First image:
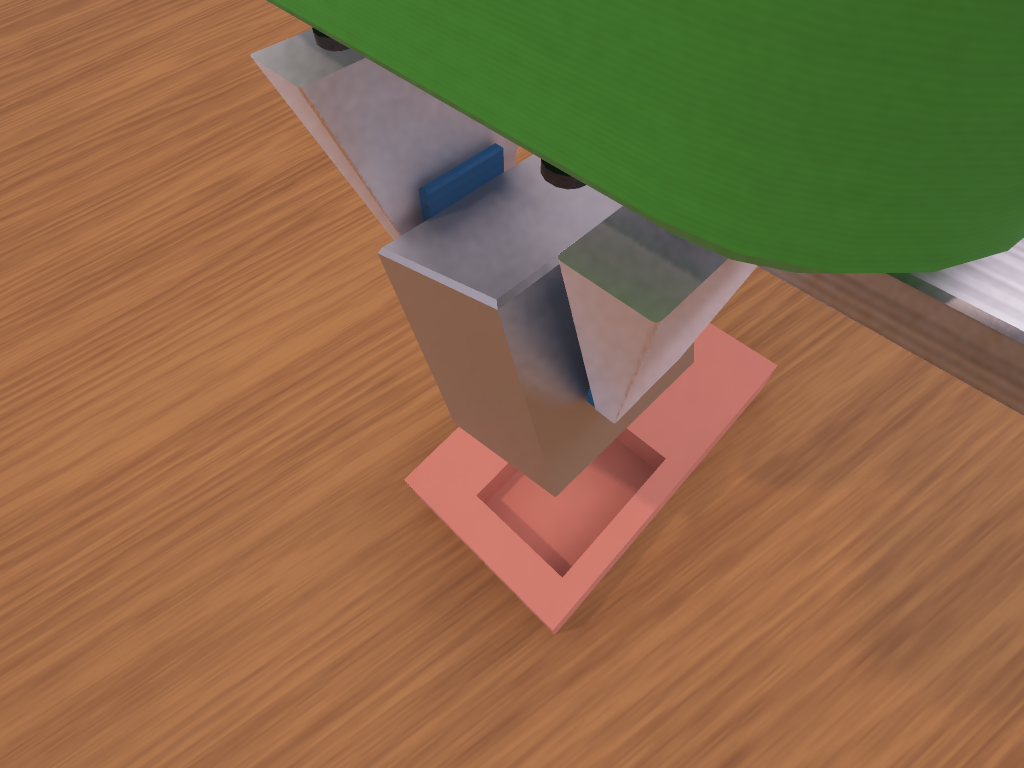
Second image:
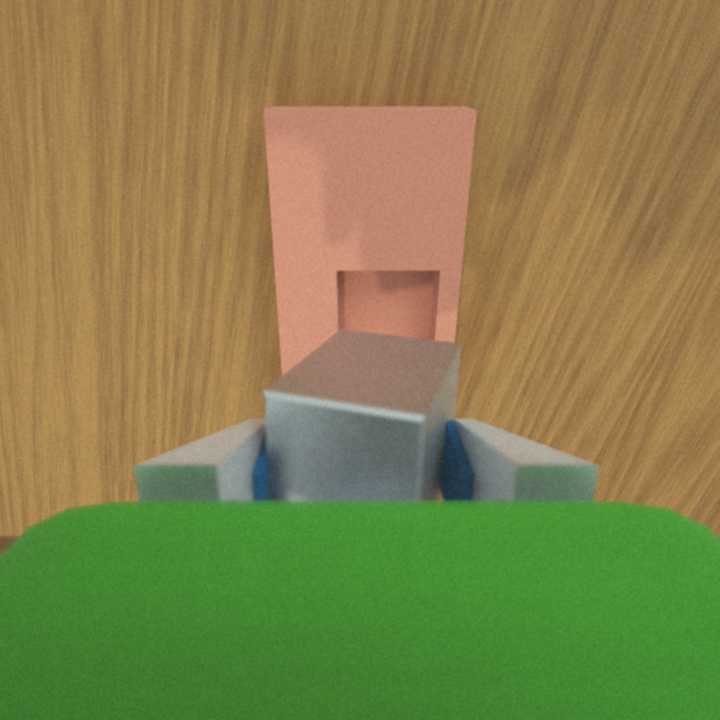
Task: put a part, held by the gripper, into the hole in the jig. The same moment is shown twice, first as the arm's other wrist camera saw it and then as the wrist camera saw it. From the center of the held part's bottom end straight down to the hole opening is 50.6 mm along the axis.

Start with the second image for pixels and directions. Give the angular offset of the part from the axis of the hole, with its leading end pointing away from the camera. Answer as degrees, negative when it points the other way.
10

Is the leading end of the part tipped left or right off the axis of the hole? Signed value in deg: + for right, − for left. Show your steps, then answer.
Leading end at [395, 413]
30 mm back along its center line: [360, 471]
If it were straight, that would be at [405, 492]
The difference has a component of 42.7 px left
At about 4.83 px/mm, that's 42.7 / 4.83 = 8.8 mm
Its tail end leans asin(8.8 / 30) = 17° that way, so its leading end points right
=> 17

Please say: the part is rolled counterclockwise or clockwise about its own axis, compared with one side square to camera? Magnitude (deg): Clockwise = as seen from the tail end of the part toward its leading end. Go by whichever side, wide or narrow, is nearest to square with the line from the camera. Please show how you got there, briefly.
Across its leading end, its midline runs from [343, 404] to [451, 421]
Square to the camera, that would run from [348, 384] to [443, 442]
So it's rolled about 25° counterclockwise
=> counterclockwise, 25°

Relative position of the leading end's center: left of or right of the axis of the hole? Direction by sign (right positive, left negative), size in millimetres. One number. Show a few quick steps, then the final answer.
Leading end at [395, 413], hole at [386, 334]
Gap along the axis ≈ 50.6 mm
Pushed straight in, it lands at [385, 330]
Its miss has a component of 0.3 px left
Scale that way ≈ 2.97 px/mm
Offset = 0.3 / 2.97 = 0.1 mm
=> -0.1

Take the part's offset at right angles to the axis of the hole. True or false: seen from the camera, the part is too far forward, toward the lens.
True

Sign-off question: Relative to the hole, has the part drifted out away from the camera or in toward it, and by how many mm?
In toward the camera, 1.4 mm
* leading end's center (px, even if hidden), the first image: [573, 395]
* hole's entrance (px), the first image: [571, 477]
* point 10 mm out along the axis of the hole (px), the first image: [570, 465]
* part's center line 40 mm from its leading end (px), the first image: [535, 223]
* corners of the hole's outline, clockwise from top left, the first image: [578, 391], [666, 458], [562, 577], [476, 495]
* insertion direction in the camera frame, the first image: [0.10, 0.46, 0.88]
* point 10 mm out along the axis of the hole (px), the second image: [387, 347]
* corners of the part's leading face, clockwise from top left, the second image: [344, 331], [458, 345], [444, 491], [342, 471]
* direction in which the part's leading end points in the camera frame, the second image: [0.32, -0.32, 0.89]
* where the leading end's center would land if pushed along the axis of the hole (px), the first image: [573, 473]

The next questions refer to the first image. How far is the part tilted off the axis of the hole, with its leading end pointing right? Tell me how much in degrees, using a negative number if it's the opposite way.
9

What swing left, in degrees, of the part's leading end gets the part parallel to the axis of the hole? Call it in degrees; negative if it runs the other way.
9
